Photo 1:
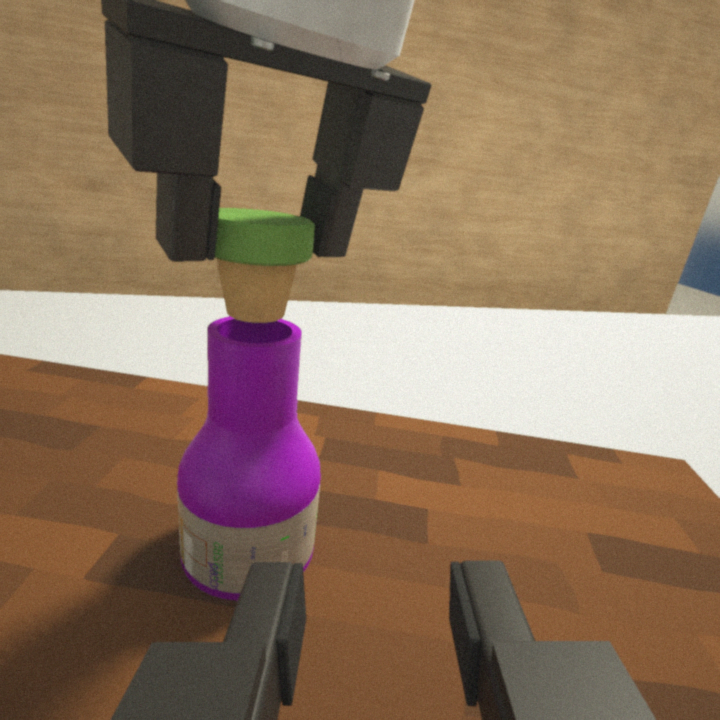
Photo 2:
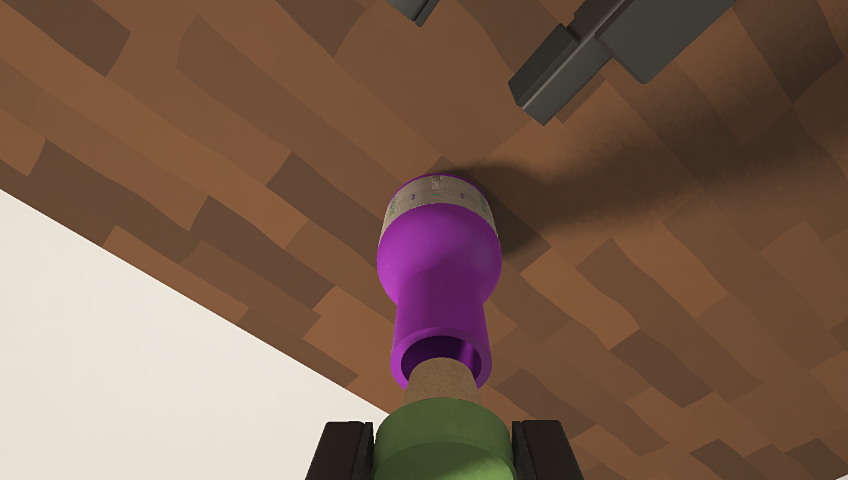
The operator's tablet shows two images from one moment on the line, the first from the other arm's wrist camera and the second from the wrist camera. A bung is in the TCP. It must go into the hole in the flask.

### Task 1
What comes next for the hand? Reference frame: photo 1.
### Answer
It's lined up and straight, so guide it straight in.
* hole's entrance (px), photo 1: [255, 329]
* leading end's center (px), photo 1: [255, 313]
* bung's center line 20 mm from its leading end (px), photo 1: [257, 257]
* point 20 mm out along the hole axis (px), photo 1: [257, 275]
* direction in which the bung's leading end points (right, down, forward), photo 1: [-0.12, 0.91, 0.39]
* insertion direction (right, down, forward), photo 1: [-0.11, 0.91, 0.39]
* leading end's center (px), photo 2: [441, 380]
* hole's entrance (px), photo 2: [441, 366]
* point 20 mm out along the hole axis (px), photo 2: [442, 418]
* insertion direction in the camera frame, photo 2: [0.01, -0.49, 0.87]
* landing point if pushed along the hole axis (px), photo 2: [441, 366]
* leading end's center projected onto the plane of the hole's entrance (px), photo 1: [255, 329]
